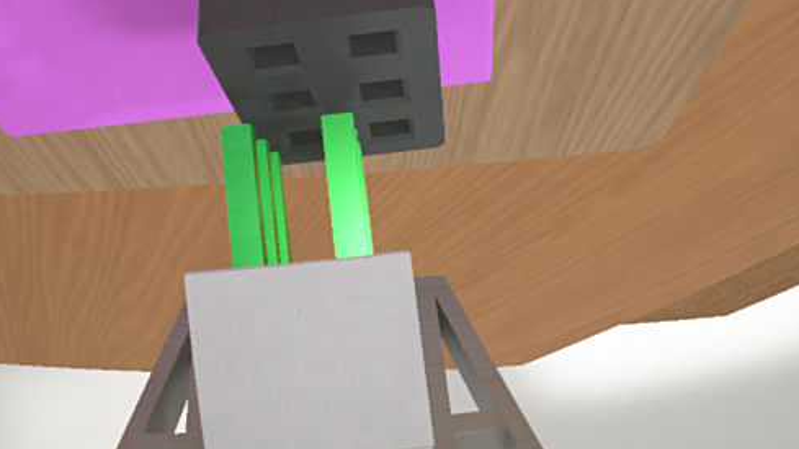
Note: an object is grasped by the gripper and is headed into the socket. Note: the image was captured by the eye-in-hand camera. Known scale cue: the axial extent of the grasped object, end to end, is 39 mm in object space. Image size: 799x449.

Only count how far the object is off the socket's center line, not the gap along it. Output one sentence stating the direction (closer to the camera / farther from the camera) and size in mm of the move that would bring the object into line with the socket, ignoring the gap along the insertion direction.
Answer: Move it 2.7 mm closer to the camera.
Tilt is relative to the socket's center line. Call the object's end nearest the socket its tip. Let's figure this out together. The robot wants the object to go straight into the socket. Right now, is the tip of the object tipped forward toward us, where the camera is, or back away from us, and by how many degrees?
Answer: Forward toward us, 15 degrees.
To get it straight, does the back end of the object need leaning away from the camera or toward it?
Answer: Toward the camera
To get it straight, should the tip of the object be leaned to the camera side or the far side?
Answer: Lean it 15° to the far side.
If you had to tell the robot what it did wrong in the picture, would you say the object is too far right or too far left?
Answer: I'd say it's too far left.
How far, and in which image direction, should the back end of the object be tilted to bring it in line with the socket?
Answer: 2° to the left
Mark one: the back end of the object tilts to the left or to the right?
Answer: right
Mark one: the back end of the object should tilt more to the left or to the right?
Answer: left
